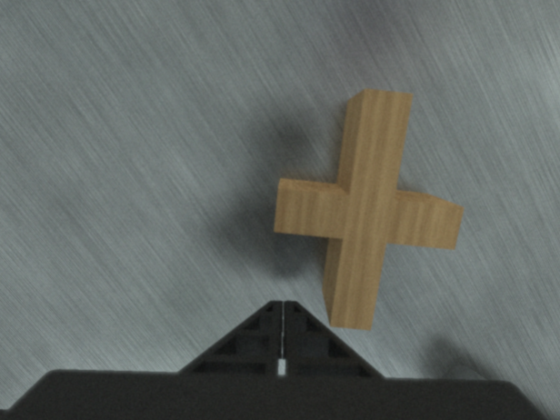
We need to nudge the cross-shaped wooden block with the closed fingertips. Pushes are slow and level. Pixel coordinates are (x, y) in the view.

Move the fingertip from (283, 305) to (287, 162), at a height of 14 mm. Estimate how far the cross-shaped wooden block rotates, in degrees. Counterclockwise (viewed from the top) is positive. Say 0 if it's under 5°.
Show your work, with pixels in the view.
In the view, it goes mostly up.
The center of mass is at (358, 210).
The push's line passes left of the center of mass.
Pushing up, left of the center of mass, turns it clockwise.
Answer: -37
